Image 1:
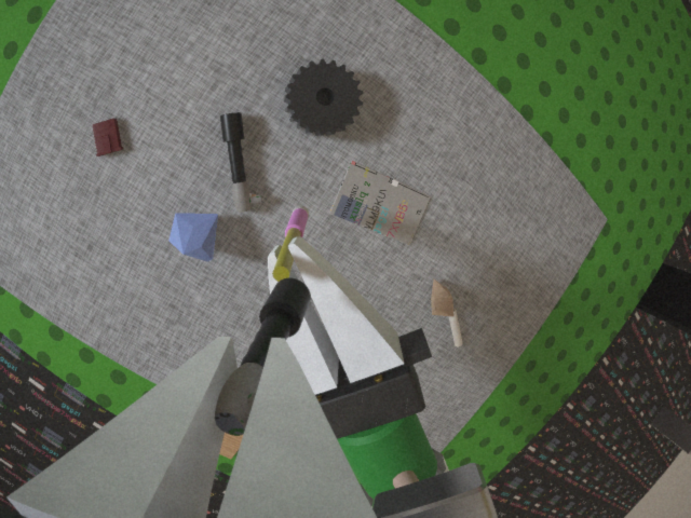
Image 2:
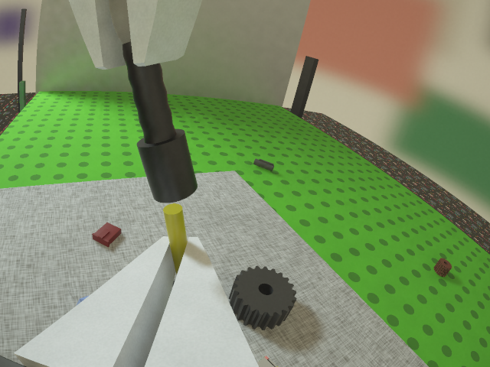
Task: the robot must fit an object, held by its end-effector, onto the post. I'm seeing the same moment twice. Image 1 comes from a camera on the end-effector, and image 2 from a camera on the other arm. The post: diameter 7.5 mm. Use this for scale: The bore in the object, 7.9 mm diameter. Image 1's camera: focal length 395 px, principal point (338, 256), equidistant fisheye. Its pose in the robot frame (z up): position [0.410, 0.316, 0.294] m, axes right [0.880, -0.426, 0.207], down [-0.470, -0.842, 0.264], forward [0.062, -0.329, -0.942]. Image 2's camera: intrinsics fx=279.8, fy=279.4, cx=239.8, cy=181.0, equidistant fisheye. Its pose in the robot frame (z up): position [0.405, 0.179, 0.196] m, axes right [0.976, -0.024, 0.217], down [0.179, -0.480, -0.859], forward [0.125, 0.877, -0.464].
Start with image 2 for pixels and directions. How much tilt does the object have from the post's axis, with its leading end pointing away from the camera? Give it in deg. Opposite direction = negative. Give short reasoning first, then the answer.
Leading end at (175, 191)
30 mm back along its center line: (152, 103)
If it were straight, that would be at (165, 102)
The difference has a component of 1.2 px away from the camera
At about 0.67 px/mm, that's 1.2 / 0.67 = 1.8 mm
Its rear end leans asin(1.8 / 30) = 3° that way, so its leading end points toward the camera
Answer: -3
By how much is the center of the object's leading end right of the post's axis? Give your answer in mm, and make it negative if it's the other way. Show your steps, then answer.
Leading end at (175, 191), post at (172, 208)
Gap along the axis ≈ 11.4 mm
Pushed straight on, it lands at (179, 218)
Its miss has a component of 5.1 px right
Scale that way ≈ 2.71 px/mm
Offset = 5.1 / 2.71 = 1.9 mm
Answer: +1.9
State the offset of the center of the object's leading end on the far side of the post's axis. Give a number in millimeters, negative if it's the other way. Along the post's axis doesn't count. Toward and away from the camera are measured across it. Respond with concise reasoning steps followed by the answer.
Image 2: leading end at (175, 191), post at (172, 208)
Image 1: leading end at (292, 294), post at (280, 274)
Let g be the gap along the axis, d the offset away from image 2's camera, and s the offset to the right in image 2
s ≈ 1.9 mm
In image 2 it looks 5.8 mm out along the axis: 0.84 g + 0.55 d - 0.01 s = 5.8
In image 1 it looks 6.8 mm across the axis (right is positive): -0.86 d + 0.51 s = 6.8
Solving: g = 11.4 mm, d = -6.8 mm
Answer: -6.8
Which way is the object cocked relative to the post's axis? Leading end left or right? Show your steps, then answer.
Leading end at (175, 191)
30 mm back along its center line: (152, 103)
If it were straight, that would be at (165, 102)
The difference has a component of 13.2 px left
At about 3.36 px/mm, that's 13.2 / 3.36 = 3.9 mm
Its rear end leans asin(3.9 / 30) = 7° that way, so its leading end points right
Answer: Right
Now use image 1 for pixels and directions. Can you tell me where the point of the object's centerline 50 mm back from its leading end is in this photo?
(253, 375)
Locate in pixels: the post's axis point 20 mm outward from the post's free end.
(274, 295)
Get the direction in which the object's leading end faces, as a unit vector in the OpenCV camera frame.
[0.13, -0.40, 0.91]
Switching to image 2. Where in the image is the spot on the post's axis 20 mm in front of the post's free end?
(165, 160)
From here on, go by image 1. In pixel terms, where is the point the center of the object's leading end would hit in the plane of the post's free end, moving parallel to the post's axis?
(294, 282)
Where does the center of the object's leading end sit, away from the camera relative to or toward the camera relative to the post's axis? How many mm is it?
Away, 2.2 mm
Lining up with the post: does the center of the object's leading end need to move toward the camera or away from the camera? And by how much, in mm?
Toward, 2.2 mm
